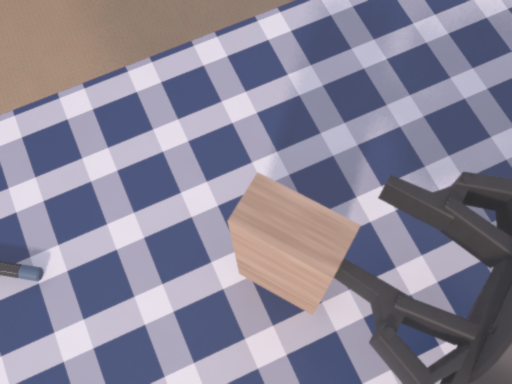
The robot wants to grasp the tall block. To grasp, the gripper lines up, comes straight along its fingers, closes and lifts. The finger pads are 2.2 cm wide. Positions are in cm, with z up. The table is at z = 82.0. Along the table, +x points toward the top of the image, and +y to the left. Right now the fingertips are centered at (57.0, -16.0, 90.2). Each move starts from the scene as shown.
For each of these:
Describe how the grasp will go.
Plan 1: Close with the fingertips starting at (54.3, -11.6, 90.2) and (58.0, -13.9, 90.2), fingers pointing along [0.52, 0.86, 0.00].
It's held firmly, and lifts cleanly.
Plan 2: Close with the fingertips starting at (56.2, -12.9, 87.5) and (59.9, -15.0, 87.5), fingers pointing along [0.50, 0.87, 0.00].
A finger hits the tall block on the way in.
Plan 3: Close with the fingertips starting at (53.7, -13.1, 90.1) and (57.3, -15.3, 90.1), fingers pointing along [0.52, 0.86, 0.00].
It's held firmly, and lifts cleanly.
